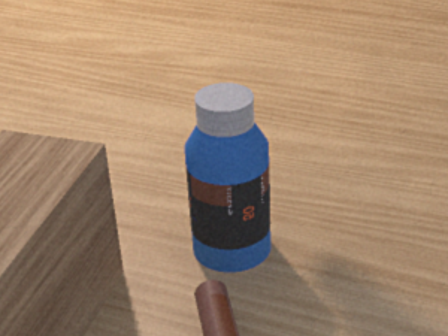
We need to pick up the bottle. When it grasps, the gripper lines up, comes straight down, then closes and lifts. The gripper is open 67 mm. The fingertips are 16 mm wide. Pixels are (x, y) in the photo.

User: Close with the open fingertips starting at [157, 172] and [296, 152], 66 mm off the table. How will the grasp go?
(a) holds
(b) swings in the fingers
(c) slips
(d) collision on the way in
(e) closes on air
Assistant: c
